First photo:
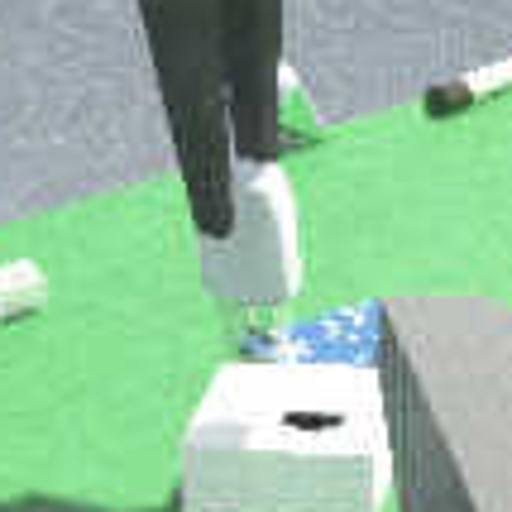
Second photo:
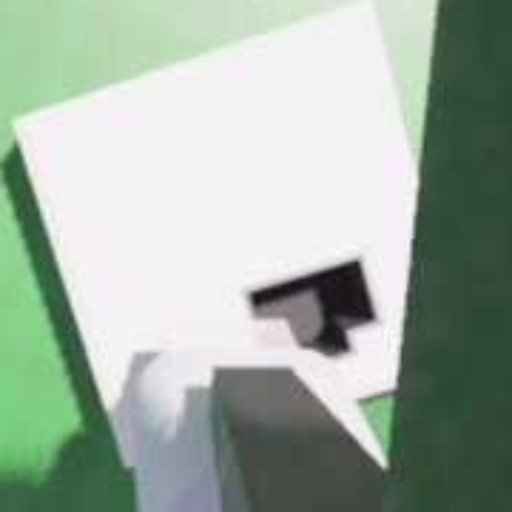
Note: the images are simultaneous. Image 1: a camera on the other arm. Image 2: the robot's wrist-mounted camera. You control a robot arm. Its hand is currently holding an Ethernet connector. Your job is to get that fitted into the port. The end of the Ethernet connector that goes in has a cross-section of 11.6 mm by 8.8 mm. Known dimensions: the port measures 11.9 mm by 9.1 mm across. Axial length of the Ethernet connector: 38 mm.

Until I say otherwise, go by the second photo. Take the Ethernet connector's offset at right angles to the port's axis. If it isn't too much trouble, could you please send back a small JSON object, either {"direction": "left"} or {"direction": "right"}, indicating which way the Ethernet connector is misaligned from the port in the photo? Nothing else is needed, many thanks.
{"direction": "left"}
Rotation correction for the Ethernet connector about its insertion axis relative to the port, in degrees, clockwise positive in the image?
-18.3
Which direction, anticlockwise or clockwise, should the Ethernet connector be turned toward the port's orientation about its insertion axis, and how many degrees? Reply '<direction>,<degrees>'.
anticlockwise,18.3
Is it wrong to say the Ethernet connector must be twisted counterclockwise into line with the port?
No
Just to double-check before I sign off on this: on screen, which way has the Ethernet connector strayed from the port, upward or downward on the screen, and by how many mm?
Downward, 3.0 mm
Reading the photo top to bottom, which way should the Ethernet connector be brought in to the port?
Toward the top
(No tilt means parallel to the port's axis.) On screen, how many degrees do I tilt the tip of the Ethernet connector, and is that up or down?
10.8°, down
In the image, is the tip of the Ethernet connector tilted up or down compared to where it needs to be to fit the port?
up
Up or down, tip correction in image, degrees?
Down 10.8°
